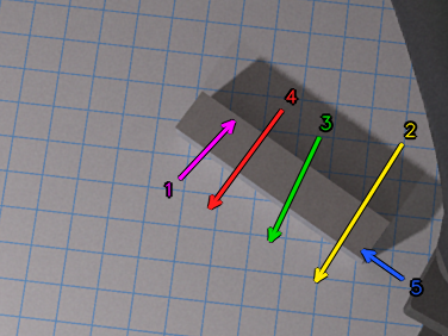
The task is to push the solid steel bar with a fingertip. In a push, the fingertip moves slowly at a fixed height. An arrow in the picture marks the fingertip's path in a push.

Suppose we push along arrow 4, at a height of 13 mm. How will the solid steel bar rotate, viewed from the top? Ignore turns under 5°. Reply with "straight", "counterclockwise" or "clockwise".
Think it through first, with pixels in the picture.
The push goes from [281, 111] to [210, 207].
In the picture, it goes mostly down.
The center of mass is at [281, 178].
The push's line passes left of the center of mass.
Pushing down, left of the center of mass, turns it counterclockwise.
Answer: counterclockwise
